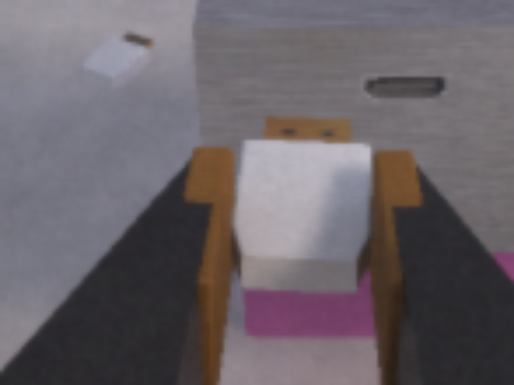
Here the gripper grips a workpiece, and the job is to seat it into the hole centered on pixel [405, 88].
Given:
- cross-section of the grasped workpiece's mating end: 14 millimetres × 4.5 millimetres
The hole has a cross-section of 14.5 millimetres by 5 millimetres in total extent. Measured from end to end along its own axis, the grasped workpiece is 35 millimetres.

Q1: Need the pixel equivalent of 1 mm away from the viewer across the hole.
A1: 4.4
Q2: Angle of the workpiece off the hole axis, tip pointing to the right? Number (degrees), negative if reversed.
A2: 2
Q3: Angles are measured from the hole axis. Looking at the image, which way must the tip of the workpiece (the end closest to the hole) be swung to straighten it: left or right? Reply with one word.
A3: left
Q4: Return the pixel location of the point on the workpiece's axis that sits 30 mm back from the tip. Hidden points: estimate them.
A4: (300, 249)
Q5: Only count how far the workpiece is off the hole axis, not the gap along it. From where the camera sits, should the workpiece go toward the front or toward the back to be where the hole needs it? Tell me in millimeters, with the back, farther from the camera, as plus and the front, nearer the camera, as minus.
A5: +3.2 mm
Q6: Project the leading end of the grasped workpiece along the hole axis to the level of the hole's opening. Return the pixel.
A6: (309, 79)
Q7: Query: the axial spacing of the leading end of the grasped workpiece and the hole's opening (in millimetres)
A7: 14.2 mm
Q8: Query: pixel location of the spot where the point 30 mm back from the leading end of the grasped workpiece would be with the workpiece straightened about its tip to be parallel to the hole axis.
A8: (307, 252)
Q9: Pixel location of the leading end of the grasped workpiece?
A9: (309, 127)
